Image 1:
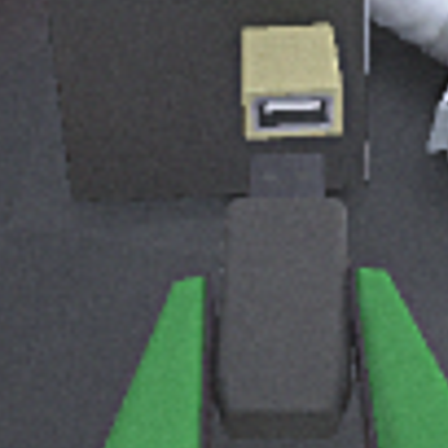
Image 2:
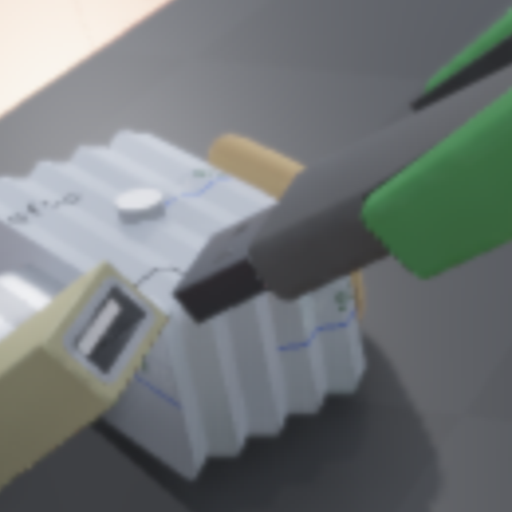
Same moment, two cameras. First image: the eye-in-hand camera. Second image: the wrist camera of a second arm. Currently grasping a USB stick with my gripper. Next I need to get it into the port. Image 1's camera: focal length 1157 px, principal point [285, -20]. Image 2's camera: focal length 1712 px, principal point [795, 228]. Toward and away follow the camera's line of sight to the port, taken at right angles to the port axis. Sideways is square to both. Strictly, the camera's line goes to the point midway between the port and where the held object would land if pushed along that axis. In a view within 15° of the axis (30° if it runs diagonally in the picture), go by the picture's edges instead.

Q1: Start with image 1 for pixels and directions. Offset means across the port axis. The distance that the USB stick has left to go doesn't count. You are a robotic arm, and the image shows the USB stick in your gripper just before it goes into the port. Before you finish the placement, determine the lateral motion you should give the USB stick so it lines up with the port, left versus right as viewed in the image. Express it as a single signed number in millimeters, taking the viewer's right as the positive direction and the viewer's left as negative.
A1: +1.5 mm
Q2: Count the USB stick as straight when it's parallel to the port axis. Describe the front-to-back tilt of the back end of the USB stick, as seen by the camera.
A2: Leaning away from the camera
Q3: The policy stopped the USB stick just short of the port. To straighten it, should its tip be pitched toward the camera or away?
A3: Its tip should be pitched away from the camera.
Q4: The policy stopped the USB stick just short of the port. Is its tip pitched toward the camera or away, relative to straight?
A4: Its tip is pitched toward the camera.
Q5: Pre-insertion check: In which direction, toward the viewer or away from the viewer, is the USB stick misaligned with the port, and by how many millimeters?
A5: Away from the viewer, 1.4 mm
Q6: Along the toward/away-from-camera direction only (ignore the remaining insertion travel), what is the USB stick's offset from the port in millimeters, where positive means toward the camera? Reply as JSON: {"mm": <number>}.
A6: {"mm": -1.4}
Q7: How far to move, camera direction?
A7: 1.4 mm toward the camera.
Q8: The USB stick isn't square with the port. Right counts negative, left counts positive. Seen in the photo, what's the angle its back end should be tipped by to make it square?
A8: -4°
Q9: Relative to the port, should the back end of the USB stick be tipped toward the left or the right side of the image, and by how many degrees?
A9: Toward the right side, 4 degrees
